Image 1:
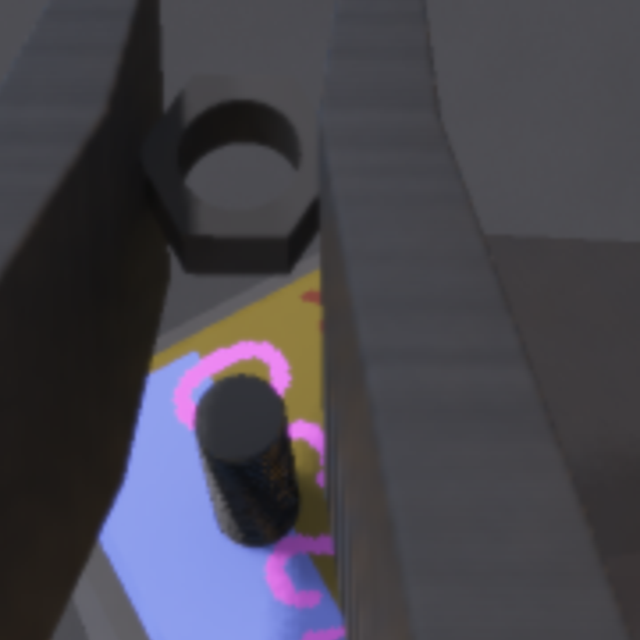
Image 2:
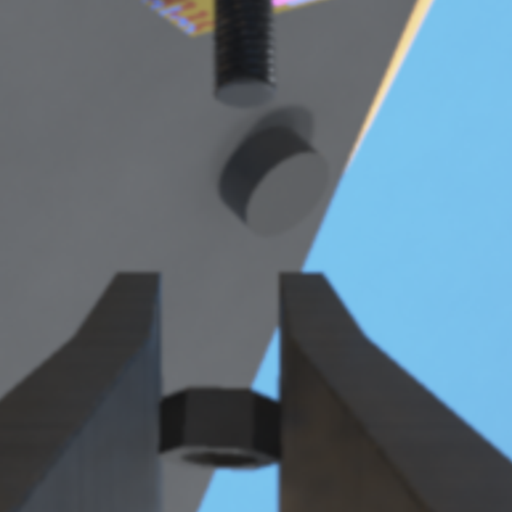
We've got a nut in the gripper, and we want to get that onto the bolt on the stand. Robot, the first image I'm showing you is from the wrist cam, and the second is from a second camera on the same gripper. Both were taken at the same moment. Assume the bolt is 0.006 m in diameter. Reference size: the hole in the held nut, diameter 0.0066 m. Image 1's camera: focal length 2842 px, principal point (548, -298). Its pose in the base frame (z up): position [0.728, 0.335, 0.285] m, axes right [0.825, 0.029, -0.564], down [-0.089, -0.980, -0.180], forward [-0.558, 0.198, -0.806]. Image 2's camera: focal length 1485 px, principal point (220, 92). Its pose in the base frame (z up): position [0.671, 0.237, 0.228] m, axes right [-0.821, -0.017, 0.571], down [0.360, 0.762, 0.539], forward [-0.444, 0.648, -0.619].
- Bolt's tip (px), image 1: (239, 416)
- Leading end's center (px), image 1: (242, 197)
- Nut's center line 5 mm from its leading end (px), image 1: (239, 154)
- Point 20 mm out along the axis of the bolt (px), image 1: (210, 277)
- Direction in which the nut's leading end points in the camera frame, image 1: [-0.06, 0.59, 0.80]
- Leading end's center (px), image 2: (221, 399)
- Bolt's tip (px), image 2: (245, 96)
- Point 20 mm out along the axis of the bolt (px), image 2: (248, 304)
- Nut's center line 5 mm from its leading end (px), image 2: (219, 458)
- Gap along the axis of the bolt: 28.1 mm
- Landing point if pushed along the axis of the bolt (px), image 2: (219, 100)
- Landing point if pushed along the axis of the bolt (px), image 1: (277, 401)
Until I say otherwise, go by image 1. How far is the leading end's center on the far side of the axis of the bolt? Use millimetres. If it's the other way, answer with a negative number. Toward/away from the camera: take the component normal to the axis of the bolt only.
0.4
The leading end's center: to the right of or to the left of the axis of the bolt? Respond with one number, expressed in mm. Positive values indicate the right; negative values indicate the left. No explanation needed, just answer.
2.5
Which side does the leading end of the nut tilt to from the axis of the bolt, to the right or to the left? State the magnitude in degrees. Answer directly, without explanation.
Left, 3 degrees
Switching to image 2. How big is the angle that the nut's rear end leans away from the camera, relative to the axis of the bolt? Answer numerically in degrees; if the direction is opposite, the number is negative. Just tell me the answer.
0
